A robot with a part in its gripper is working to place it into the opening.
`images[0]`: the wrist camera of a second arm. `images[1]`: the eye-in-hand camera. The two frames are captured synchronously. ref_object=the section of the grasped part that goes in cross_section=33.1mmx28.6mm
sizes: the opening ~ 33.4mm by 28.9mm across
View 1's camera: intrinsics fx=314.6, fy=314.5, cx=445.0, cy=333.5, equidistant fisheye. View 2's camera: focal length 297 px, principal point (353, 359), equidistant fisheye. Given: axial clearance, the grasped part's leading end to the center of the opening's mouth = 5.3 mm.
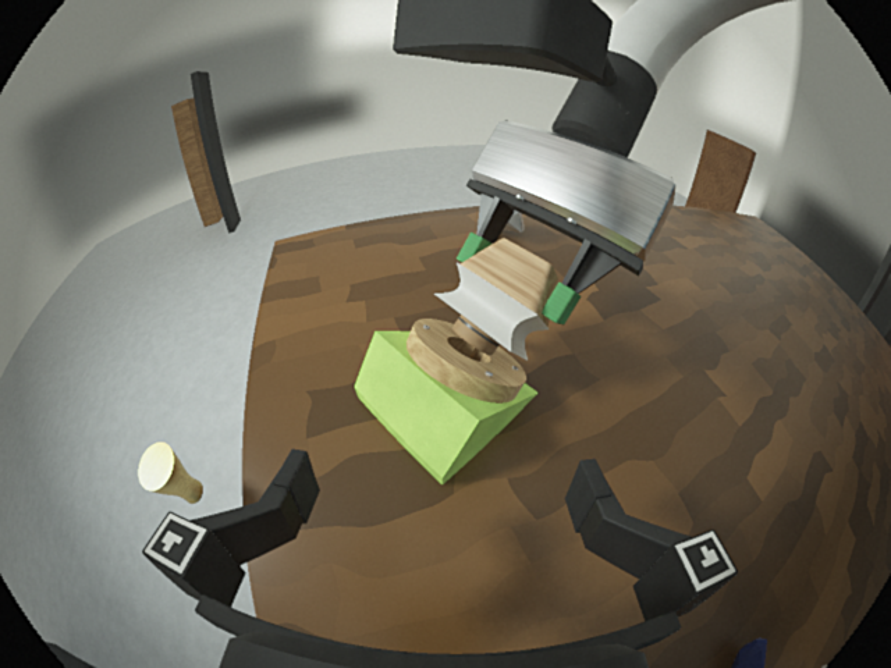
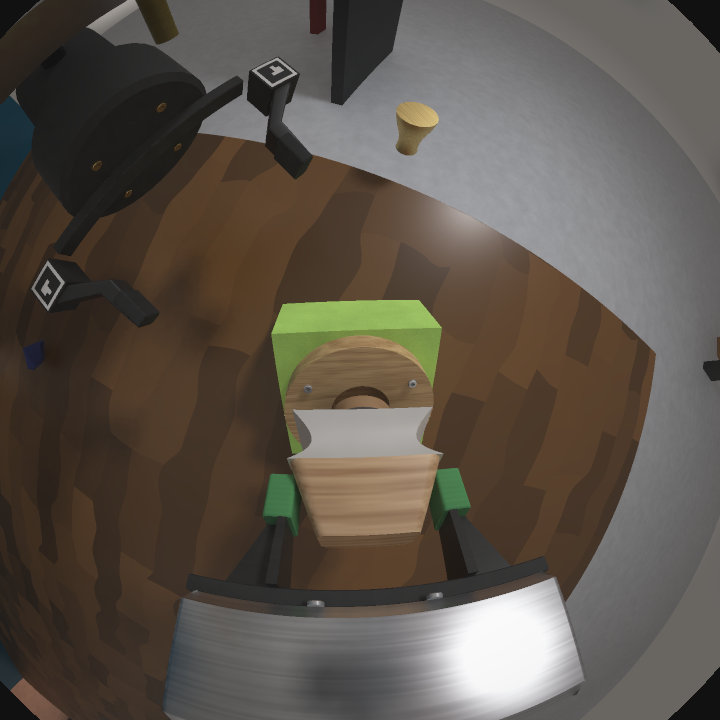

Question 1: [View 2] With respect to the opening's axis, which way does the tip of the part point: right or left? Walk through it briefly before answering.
Tip at (361, 413)
50 mm back along its center line: (366, 516)
If it were straight, that would be at (375, 504)
The difference has a component of 10.8 px left
At about 2.73 px/mm, that's 10.8 / 2.73 = 4.0 mm
Its tail end leans asin(4.0 / 50) = 5° that way, so its tip points right
Answer: Right

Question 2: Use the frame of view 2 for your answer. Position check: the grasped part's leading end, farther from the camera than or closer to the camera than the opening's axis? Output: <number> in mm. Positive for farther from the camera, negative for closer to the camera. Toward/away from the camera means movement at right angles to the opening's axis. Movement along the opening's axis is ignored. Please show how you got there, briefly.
View 2: tip at (361, 413), opening at (360, 409)
View 1: tip at (471, 342), opening at (469, 349)
Let g be the gap along the axis, d the offset away from view 2's camera, and s the offset to the right in view 2
s ≈ -0.2 mm
In view 2 it looks 1.7 mm out along the axis: 0.65 g + 0.76 d = 1.7
In view 1 it looks 4.3 mm out along the axis: 0.95 g + 0.29 d + 0.1 s = 4.3
Solving: g = 5.2 mm, d = -2.2 mm
Answer: -2.2

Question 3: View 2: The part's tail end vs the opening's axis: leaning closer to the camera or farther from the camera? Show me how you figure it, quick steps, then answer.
If it were straight, the part would be seen about 41° from end-on
It's seen about 54° from end-on
Its tail end leans 54 - 41 = 13° farther from the camera, so its tip points closer to the camera
Answer: Farther
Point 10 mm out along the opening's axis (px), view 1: (476, 334)
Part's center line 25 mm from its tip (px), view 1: (496, 307)
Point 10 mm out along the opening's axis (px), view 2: (363, 423)
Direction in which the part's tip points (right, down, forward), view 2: [-0.03, -0.69, 0.72]
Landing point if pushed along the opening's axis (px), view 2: (359, 406)
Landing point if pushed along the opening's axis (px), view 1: (467, 349)

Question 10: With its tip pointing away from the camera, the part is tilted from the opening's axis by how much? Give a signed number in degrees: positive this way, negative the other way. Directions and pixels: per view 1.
-11
